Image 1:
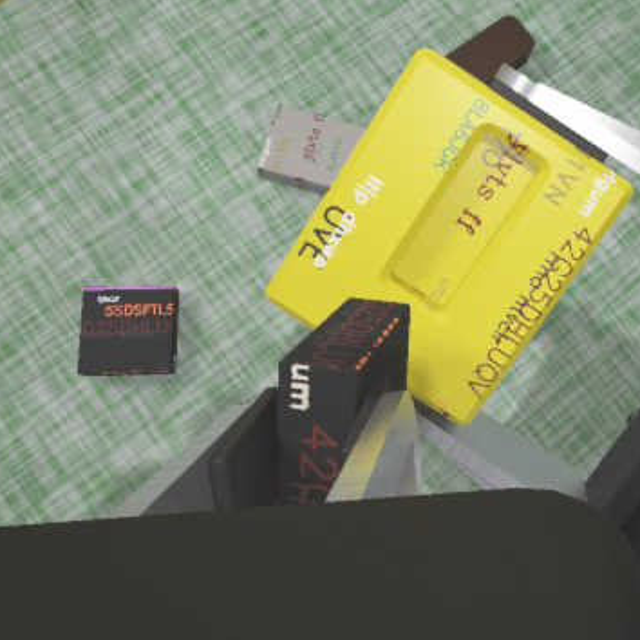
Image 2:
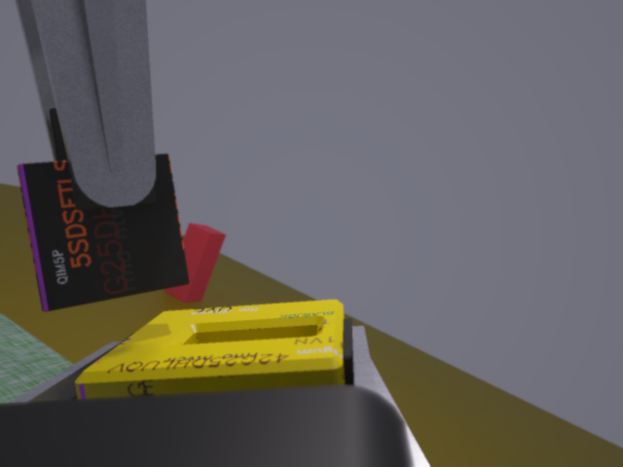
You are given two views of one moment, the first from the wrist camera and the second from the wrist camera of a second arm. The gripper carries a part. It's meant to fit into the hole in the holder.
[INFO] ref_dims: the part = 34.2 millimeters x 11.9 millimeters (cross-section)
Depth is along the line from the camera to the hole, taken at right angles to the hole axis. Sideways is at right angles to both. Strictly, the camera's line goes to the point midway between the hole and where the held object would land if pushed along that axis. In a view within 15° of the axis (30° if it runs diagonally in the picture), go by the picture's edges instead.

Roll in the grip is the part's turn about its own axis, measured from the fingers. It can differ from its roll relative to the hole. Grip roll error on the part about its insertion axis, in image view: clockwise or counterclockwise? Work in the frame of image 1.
clockwise

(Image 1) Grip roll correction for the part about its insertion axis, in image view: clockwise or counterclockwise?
counterclockwise

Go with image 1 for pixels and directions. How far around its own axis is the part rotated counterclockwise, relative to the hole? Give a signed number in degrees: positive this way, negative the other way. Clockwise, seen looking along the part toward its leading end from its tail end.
30

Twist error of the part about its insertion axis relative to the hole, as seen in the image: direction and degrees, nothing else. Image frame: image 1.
counterclockwise 30°

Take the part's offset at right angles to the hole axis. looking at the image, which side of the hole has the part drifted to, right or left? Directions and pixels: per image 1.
left

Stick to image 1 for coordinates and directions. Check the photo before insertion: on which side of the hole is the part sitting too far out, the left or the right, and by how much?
The left, 3.5 mm

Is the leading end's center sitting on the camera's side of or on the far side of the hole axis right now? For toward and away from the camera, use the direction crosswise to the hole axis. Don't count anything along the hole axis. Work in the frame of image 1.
Far side

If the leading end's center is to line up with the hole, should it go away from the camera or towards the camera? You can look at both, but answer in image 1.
Towards

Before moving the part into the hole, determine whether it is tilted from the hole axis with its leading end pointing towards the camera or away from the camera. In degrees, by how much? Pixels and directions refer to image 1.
Towards, 3 degrees

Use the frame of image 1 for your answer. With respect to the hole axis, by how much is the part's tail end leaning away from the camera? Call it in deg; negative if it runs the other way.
3

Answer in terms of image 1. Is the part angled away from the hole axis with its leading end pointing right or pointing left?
Right
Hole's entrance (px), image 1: (462, 225)
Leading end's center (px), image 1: (375, 388)
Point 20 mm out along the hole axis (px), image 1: (456, 245)
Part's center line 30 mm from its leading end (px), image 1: (324, 461)
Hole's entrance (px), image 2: (249, 329)
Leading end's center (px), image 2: (120, 295)
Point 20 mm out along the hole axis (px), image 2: (241, 255)
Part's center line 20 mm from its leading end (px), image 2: (107, 219)
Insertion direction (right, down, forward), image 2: [0.09, 0.99, 0.12]
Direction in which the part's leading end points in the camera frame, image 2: [0.14, 0.99, 0.05]
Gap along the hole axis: 0.0124 m
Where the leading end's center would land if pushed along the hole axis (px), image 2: (126, 341)
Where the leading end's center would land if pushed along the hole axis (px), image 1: (385, 366)
